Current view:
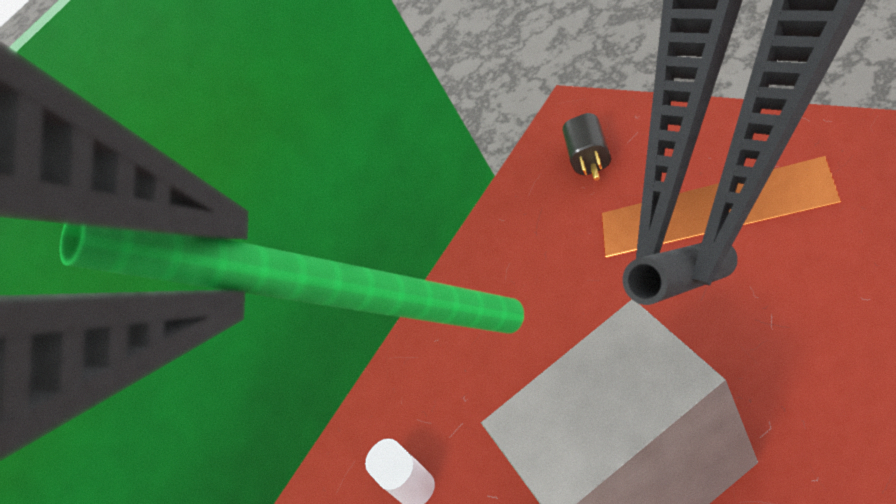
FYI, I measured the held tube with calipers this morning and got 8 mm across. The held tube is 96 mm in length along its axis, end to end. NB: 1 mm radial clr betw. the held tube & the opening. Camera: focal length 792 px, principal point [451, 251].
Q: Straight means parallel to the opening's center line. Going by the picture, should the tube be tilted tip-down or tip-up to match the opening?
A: tip-up

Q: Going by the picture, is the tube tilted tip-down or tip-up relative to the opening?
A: tip-down

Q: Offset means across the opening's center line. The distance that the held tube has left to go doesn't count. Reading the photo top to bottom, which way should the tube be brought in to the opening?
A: Toward the bottom

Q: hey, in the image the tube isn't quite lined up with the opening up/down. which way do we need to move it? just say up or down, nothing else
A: down

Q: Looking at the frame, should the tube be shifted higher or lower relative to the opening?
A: Lower

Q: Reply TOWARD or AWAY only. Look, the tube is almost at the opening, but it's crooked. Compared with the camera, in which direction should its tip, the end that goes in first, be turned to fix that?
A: AWAY

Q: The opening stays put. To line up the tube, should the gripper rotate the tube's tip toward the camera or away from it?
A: Rotate the tip 2° away from the camera.

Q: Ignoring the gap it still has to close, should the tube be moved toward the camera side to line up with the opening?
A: Yes

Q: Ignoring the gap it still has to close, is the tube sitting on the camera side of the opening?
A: No

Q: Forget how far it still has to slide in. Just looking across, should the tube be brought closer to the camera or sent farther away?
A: closer
